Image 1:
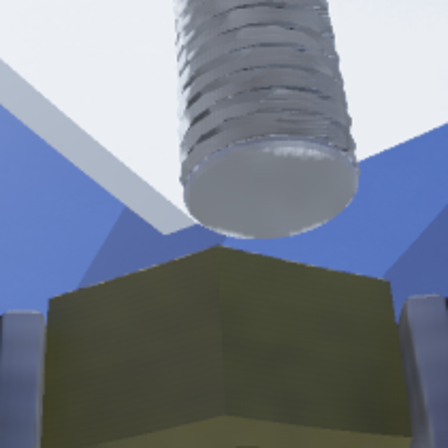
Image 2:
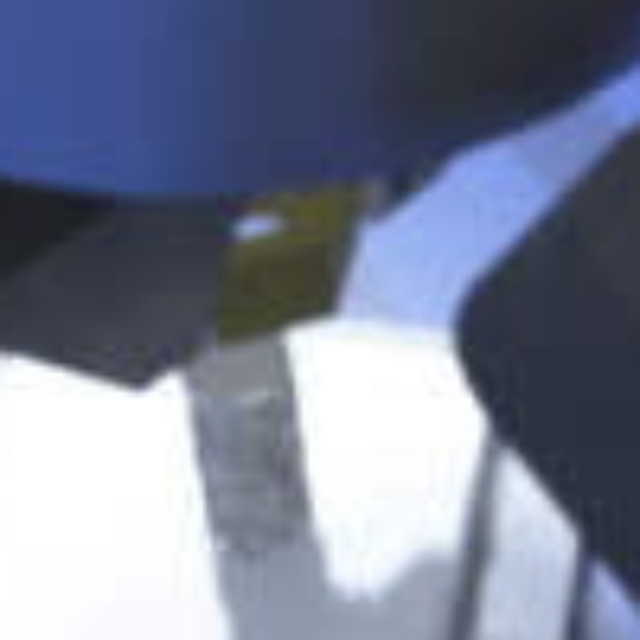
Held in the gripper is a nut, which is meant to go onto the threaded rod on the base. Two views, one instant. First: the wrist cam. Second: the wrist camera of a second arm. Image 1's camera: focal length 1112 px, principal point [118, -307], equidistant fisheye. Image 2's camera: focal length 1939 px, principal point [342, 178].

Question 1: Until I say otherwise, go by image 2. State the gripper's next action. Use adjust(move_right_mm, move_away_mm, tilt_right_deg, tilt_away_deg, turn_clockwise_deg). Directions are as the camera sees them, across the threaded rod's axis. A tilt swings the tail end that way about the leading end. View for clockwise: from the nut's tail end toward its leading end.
adjust(-2.6, -2.9, 0, -1, 0)
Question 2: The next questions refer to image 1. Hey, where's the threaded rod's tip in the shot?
[271, 196]
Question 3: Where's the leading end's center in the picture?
[220, 332]
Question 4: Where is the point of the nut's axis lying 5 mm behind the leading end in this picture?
[223, 405]
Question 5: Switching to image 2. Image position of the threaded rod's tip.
[236, 361]
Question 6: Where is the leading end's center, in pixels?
[249, 266]
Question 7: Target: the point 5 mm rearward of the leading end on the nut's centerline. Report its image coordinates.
[245, 227]
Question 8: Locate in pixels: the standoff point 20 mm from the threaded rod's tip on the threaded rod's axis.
[213, 212]
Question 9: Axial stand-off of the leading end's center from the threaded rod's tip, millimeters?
9.6 mm
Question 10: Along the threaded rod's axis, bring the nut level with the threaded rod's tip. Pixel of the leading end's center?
[259, 335]
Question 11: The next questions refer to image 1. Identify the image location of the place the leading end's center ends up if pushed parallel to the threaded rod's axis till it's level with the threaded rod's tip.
[212, 205]
